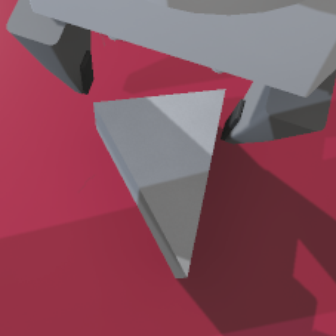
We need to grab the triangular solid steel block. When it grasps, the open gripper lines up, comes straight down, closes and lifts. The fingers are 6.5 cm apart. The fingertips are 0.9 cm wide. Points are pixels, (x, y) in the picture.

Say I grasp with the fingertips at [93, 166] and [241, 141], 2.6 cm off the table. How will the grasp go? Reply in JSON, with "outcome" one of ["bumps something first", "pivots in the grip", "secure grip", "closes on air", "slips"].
{"outcome": "secure grip"}
